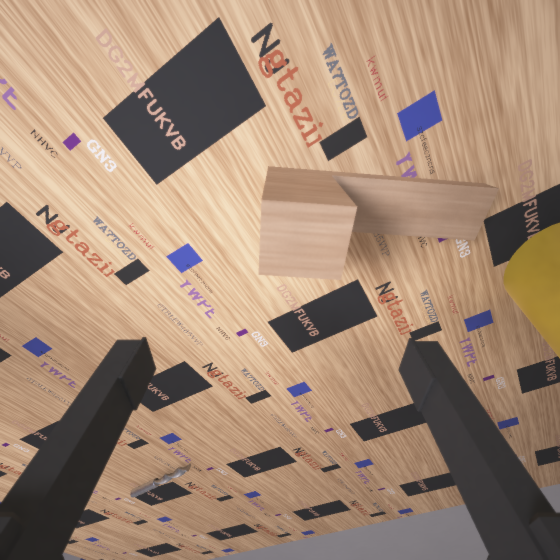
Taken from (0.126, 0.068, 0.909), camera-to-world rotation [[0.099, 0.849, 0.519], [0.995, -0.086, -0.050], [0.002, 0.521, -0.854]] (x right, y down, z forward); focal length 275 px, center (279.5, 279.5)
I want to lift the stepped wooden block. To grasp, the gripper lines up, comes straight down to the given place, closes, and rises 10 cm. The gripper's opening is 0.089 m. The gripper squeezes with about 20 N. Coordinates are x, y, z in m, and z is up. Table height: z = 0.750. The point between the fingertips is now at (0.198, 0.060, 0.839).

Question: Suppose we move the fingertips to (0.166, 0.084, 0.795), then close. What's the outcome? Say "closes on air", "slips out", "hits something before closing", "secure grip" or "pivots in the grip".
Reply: secure grip
